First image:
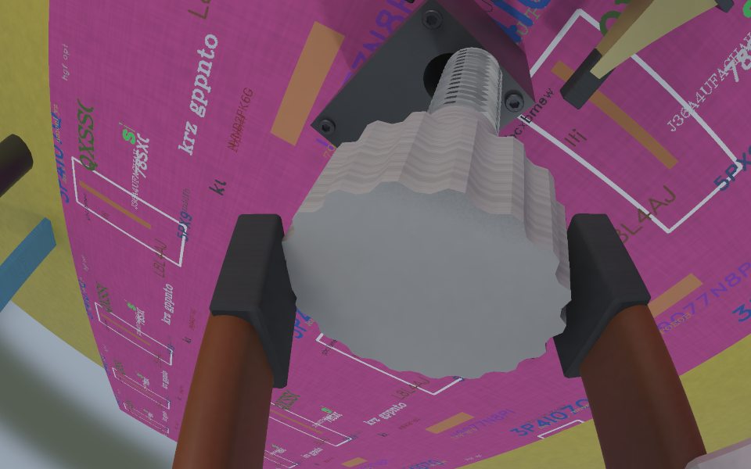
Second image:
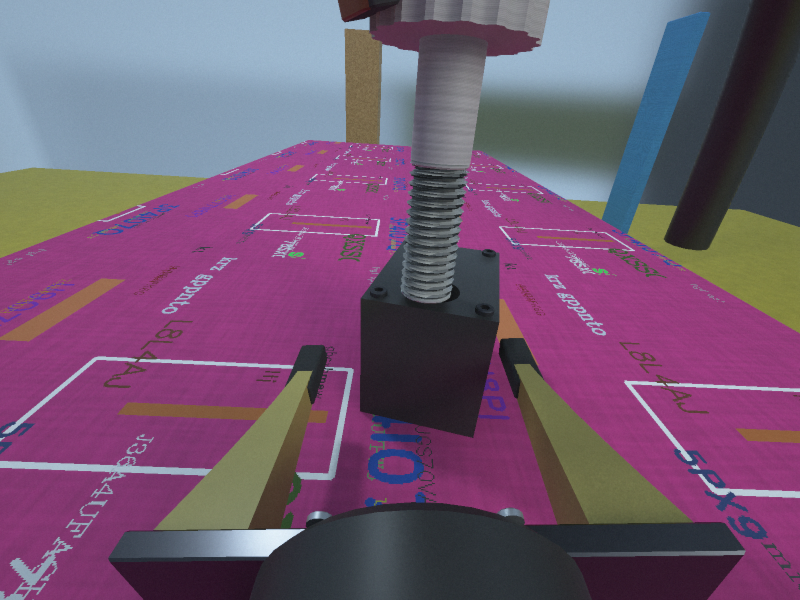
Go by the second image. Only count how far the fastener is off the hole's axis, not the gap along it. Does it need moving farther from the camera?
Yes.

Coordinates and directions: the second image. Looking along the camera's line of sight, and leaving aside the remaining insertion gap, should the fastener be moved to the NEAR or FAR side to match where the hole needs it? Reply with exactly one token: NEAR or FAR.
FAR

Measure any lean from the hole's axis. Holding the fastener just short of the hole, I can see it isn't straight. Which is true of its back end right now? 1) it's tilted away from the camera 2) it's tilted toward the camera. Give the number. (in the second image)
1

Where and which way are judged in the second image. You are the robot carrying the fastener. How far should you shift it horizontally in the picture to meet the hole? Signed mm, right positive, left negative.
+3.3 mm

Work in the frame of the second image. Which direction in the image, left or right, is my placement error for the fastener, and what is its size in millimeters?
Left, 3.3 mm

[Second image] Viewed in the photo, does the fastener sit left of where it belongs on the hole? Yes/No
Yes
